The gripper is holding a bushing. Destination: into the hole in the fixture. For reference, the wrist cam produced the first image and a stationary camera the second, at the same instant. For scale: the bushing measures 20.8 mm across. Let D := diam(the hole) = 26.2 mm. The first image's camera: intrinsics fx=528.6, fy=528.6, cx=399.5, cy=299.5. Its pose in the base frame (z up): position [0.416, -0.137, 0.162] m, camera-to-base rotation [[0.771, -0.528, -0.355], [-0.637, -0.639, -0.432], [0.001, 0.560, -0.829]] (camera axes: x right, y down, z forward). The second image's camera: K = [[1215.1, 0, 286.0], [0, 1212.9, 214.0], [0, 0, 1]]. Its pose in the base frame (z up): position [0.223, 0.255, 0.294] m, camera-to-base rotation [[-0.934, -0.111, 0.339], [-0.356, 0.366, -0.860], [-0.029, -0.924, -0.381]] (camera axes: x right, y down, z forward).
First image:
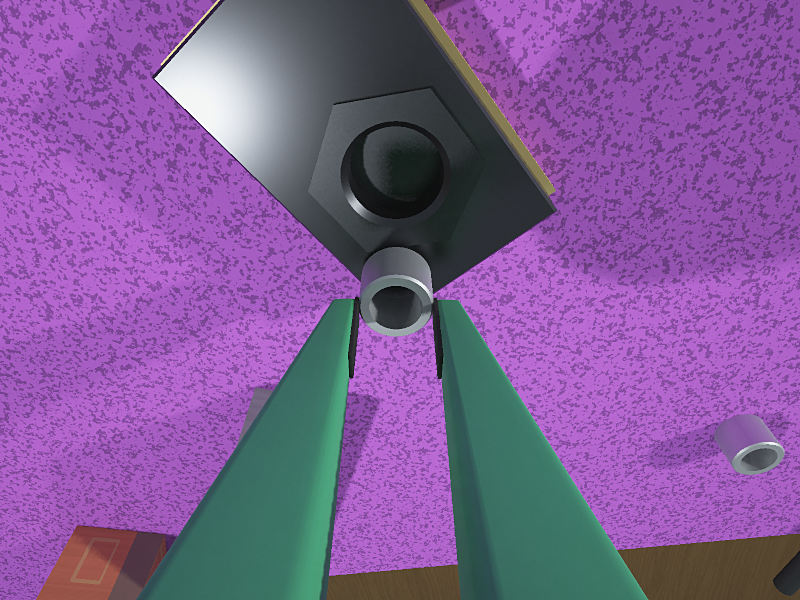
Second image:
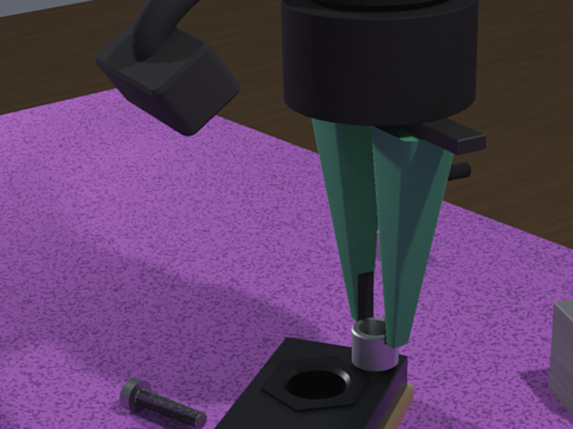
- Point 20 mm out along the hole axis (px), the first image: [395, 208]
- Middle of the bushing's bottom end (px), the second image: [375, 359]
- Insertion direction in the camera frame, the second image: [0.03, 0.92, 0.38]
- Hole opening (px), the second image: [316, 381]
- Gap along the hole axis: 2 mm
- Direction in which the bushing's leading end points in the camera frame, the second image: [0.03, 0.92, 0.38]
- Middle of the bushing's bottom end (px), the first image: [396, 277]
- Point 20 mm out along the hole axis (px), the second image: [315, 340]
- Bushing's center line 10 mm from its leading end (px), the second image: [375, 339]
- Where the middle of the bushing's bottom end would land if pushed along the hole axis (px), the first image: [396, 274]
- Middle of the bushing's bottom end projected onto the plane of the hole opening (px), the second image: [375, 362]
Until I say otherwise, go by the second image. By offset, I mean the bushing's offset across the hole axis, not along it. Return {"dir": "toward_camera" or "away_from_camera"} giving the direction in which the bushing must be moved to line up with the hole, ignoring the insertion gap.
{"dir": "toward_camera"}
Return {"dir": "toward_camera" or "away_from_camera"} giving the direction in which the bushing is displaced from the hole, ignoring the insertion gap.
{"dir": "away_from_camera"}
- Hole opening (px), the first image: [395, 177]
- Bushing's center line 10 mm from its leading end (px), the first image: [396, 296]
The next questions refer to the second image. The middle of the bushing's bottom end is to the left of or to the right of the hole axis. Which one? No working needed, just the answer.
Right
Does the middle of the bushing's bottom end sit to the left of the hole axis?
No
